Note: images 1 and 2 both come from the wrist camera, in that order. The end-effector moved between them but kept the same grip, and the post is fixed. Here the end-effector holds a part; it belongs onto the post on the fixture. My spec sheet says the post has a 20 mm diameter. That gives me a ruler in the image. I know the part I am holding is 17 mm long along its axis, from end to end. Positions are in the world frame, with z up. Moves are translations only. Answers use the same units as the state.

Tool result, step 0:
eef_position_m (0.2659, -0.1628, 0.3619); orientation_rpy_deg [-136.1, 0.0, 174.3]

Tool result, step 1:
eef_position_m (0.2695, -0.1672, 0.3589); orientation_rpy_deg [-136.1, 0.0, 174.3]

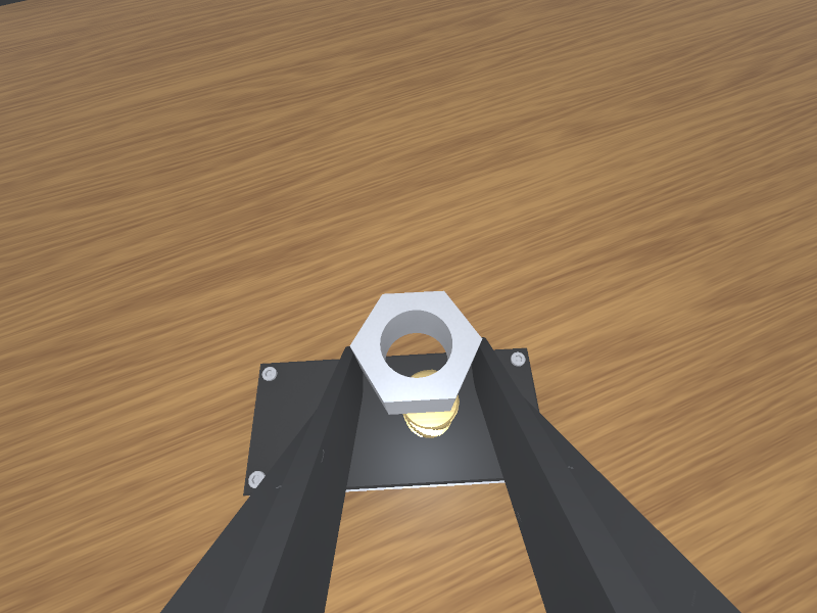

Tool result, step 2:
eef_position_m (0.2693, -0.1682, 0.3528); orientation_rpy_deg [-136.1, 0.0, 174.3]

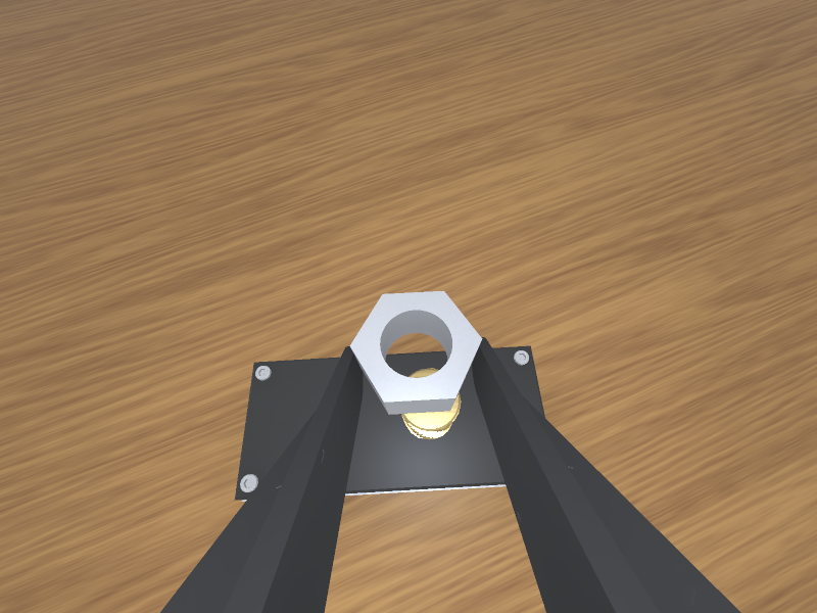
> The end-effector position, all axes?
(0.2693, -0.1682, 0.3528)

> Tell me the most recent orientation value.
[-136.1, 0.0, 174.3]

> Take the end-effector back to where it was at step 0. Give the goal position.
(0.2659, -0.1628, 0.3619)
